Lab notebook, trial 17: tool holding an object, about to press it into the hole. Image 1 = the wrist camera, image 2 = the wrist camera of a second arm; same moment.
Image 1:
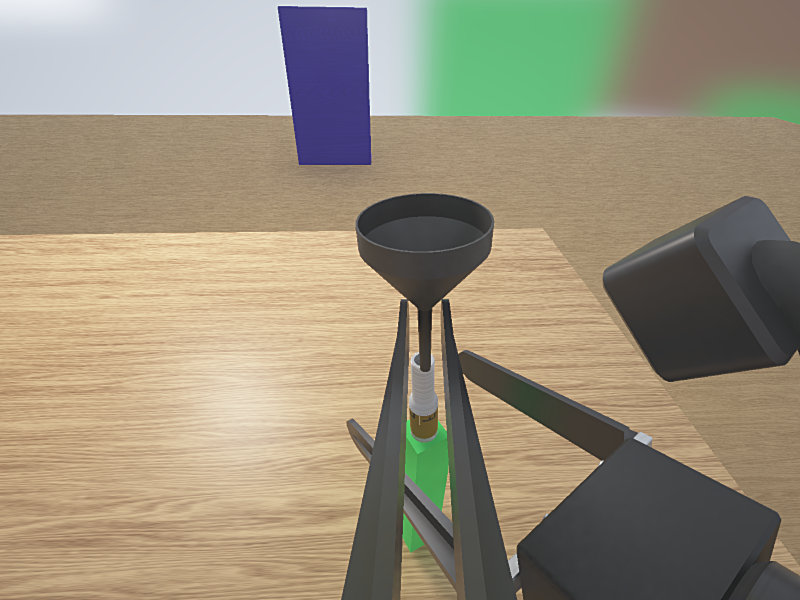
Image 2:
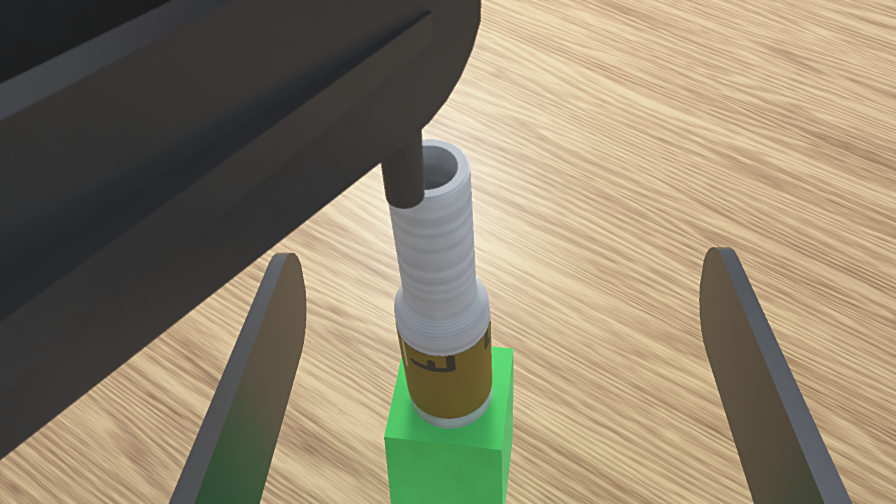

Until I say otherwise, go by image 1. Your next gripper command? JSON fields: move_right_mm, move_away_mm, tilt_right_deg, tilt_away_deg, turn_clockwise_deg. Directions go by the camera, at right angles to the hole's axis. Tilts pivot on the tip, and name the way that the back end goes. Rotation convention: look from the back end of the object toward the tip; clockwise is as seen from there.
{"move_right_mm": -1.2, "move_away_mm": 5.7, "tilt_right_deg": 0, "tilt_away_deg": -3, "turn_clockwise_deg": 0}
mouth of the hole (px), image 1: [422, 359]
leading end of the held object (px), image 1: [425, 368]
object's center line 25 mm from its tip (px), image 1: [424, 328]
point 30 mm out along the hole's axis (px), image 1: [421, 313]
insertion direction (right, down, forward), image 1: [0.05, 0.78, 0.62]
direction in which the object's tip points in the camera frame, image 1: [0.04, 0.81, 0.59]
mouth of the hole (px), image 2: [426, 167]
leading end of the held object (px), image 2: [405, 194]
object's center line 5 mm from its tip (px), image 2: [402, 166]
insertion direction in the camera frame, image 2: [0.06, 0.63, 0.77]
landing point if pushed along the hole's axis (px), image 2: [405, 196]
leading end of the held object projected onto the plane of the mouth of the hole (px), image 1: [425, 368]
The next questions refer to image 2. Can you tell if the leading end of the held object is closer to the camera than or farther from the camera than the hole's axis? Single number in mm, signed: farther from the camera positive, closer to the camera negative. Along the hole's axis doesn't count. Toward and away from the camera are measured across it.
-5
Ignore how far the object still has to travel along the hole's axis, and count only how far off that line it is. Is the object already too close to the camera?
Yes
